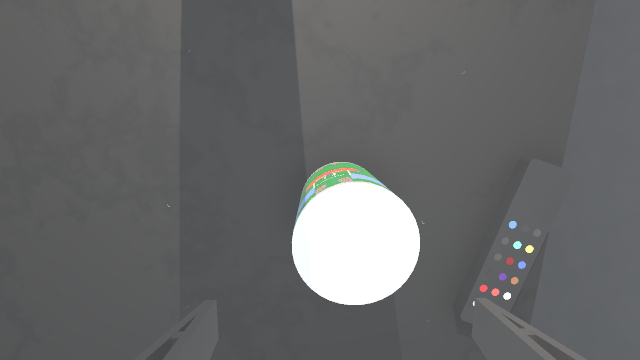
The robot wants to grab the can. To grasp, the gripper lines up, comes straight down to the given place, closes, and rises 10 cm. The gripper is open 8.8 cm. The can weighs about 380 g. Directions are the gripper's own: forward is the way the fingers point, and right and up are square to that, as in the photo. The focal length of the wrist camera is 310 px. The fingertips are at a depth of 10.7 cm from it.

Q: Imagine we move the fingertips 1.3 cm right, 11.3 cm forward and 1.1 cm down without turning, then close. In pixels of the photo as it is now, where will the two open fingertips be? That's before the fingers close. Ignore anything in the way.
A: [286, 236] and [410, 236]

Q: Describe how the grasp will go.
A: It's held firmly, and lifts cleanly.

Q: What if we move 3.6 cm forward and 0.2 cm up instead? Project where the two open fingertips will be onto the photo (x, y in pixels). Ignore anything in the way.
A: [242, 266] and [434, 265]

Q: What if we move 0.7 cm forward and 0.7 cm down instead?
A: [224, 324] and [462, 322]

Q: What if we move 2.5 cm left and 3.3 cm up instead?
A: [133, 226] and [404, 224]
